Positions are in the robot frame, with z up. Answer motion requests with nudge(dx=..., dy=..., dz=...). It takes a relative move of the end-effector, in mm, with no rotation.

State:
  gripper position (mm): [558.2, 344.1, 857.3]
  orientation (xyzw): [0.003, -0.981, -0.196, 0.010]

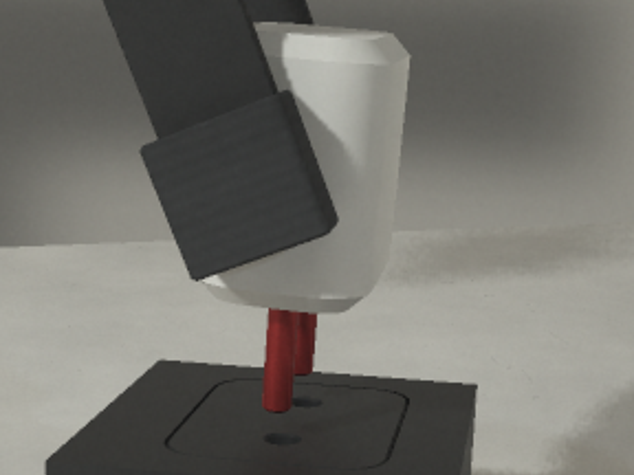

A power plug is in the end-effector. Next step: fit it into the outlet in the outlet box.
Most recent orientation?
[0.003, -0.981, -0.196, 0.010]
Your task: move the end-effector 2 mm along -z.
nudge(dx=0.0, dy=0.0, dz=-2.0)
